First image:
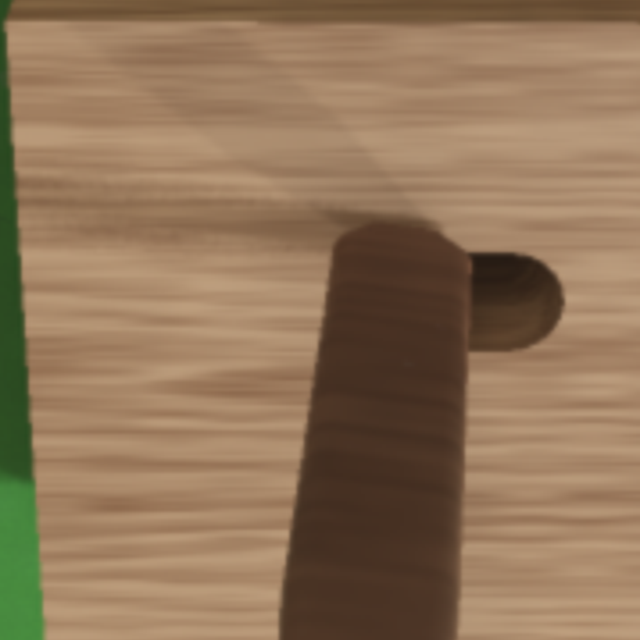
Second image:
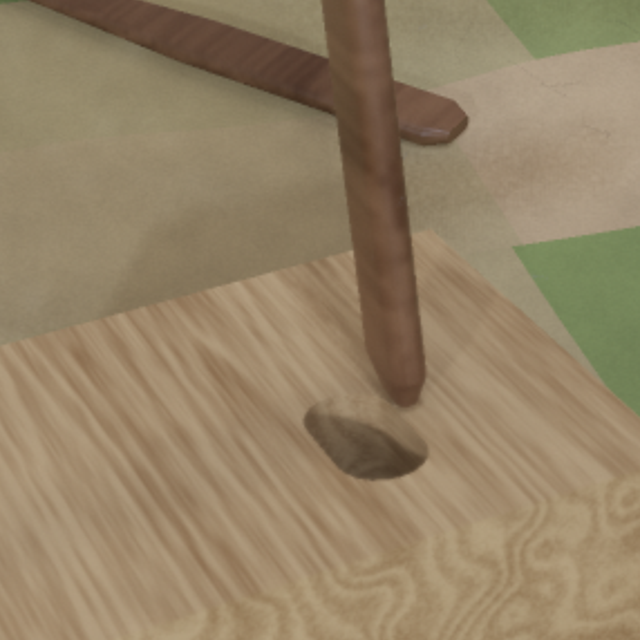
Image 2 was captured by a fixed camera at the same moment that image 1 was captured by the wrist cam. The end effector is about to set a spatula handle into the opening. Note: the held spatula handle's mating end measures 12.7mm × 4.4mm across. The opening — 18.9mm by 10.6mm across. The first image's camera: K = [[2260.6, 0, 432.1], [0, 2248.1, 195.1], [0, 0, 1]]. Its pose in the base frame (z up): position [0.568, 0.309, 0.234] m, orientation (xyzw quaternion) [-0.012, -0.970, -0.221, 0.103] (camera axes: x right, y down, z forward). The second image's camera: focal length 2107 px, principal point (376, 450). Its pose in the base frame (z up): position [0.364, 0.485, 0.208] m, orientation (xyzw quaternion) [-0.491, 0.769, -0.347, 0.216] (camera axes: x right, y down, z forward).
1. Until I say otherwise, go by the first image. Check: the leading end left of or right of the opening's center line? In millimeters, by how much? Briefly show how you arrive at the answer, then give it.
Leading end at (403, 238), opening at (464, 302)
Gap along the axis ≈ 0.4 mm
Pushed straight in, it lands at (403, 236)
Its miss has a component of 53.7 px left
Scale that way ≈ 10.71 px/mm
Offset = 53.7 / 10.71 = 5.0 mm
Answer: 5.0 mm left
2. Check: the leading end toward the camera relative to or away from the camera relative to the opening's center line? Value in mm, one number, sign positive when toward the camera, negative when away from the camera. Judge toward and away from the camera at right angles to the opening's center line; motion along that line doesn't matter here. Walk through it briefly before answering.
The first image: leading end at (403, 238), opening at (464, 302)
The second image: leading end at (399, 392), opening at (365, 435)
Let g be the gap along the axis, d the offset away from the first image's camera, and s the offset to the right in the first image
s ≈ -5.0 mm
In the first image it looks -6.6 mm out along the axis: 0.48 g + 0.88 d + 0.02 s = -6.6
In the second image it looks 4.7 mm out along the axis: 0.84 g - 0.26 d - 0.48 s = 4.7
Solving: g = 0.4 mm, d = -7.6 mm
Answer: 7.6
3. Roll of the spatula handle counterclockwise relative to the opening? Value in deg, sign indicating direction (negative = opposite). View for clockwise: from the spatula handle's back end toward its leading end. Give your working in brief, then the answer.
Across its leading end, its midline runs from (363, 232) to (444, 243)
Matched to the opening, that would run from (362, 236) to (444, 239)
So it's rolled about 7° clockwise
Answer: -7
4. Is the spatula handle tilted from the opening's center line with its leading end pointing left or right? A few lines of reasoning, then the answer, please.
Leading end at (403, 238)
50 mm back along its center line: (374, 556)
If it were straight, that would be at (426, 546)
The difference has a component of 52.1 px left
At about 13.77 px/mm, that's 52.1 / 13.77 = 3.8 mm
Its back end leans asin(3.8 / 50) = 4° that way, so its leading end points right
Answer: right
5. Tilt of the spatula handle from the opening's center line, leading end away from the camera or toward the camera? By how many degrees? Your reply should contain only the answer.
1° toward
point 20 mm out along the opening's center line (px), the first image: (477, 412)
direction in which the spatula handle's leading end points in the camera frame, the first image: [0.03, -0.45, 0.89]
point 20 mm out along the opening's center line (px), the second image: (353, 278)
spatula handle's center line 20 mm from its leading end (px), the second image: (380, 233)
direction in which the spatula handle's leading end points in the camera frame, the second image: [0.11, 0.86, 0.50]
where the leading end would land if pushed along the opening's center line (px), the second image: (399, 395)
